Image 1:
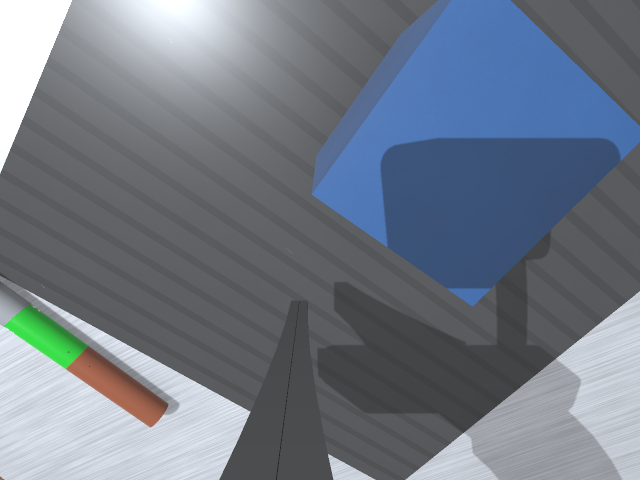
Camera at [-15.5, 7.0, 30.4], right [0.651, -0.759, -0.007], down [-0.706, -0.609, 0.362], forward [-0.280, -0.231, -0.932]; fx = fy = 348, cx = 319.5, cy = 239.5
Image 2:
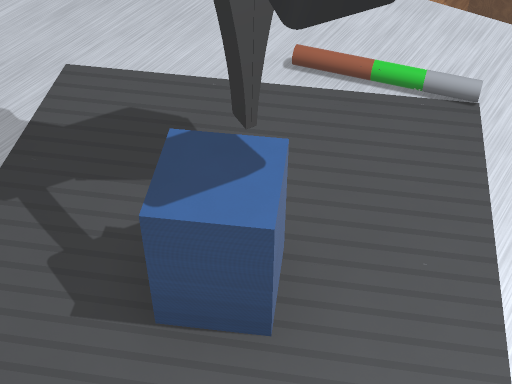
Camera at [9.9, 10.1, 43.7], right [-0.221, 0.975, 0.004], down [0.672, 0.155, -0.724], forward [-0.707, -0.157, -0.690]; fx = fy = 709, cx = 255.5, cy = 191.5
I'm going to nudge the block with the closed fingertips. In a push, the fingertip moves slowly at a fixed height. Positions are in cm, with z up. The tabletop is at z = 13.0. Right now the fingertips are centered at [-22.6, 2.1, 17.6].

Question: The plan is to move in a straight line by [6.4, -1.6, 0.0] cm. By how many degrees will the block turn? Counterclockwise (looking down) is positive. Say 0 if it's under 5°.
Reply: 20

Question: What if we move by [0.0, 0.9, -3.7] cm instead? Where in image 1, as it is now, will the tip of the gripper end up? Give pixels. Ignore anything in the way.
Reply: [291, 266]

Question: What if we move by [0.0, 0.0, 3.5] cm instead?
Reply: [294, 374]

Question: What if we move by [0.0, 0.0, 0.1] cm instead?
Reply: [300, 317]

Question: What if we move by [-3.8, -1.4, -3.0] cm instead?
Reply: [279, 344]

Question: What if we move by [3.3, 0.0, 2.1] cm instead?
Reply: [355, 290]

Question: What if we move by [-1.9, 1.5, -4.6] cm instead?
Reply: [263, 276]

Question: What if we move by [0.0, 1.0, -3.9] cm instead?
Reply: [290, 264]
